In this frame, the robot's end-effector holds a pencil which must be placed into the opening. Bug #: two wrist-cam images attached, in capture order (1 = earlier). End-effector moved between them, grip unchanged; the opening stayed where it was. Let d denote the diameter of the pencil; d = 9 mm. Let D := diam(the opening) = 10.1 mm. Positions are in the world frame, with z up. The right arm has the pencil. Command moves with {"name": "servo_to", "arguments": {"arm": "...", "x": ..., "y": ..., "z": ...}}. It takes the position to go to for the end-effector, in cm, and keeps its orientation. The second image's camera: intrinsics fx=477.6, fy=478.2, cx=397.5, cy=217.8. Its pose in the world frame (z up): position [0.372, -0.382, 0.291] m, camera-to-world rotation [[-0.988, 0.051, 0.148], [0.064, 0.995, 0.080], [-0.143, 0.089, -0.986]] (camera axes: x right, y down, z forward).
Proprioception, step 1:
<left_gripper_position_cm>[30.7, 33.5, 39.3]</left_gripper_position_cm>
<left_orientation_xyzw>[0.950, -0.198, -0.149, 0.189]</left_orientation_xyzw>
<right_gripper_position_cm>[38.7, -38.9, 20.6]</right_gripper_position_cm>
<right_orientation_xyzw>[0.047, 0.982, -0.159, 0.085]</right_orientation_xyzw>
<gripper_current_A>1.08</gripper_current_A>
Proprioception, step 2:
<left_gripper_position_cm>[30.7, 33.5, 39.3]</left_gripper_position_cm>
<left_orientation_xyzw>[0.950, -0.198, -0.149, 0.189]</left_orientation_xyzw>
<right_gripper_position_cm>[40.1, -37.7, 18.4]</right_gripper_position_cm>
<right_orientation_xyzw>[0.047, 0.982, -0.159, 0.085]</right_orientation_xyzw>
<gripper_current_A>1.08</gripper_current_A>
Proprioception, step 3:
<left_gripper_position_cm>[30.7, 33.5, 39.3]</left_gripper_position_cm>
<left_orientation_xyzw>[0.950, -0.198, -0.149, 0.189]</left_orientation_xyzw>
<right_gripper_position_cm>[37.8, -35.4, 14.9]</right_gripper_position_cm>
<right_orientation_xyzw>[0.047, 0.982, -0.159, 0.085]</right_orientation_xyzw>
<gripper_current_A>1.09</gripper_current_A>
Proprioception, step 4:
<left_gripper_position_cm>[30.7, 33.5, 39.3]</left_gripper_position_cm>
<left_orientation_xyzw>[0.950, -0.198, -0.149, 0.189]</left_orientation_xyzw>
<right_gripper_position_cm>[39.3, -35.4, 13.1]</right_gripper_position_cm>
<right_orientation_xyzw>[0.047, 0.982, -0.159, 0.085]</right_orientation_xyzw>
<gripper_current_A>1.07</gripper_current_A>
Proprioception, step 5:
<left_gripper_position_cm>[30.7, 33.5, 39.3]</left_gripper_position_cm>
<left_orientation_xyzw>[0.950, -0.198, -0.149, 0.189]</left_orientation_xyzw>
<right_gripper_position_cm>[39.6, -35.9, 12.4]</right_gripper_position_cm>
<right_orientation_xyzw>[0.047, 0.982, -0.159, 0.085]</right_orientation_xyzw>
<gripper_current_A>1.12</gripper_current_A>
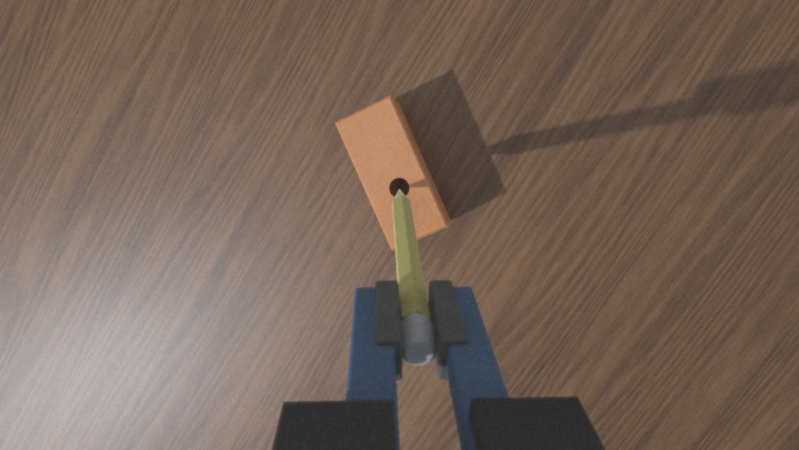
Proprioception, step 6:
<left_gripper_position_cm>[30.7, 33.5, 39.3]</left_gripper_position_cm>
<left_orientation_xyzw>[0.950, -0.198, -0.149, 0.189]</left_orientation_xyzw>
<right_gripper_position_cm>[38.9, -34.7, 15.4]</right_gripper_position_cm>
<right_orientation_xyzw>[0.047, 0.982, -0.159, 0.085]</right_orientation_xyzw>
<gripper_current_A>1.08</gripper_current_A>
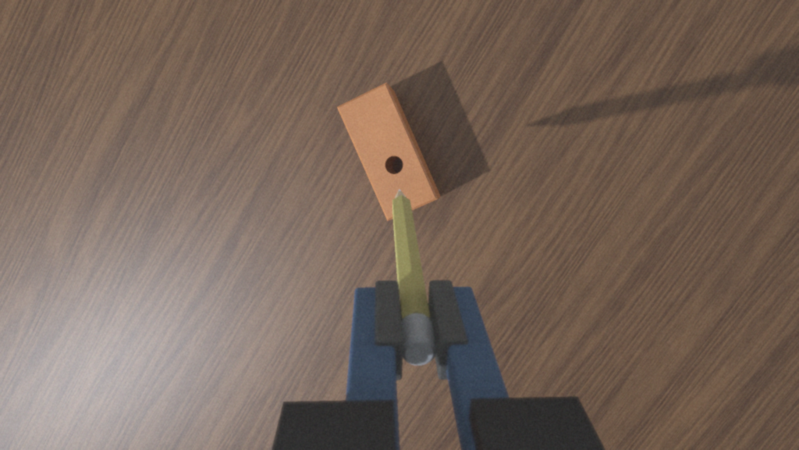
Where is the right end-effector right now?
[38.9, -34.7, 15.4]
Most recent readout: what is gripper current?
1.08 A
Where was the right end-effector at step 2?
[40.1, -37.7, 18.4]
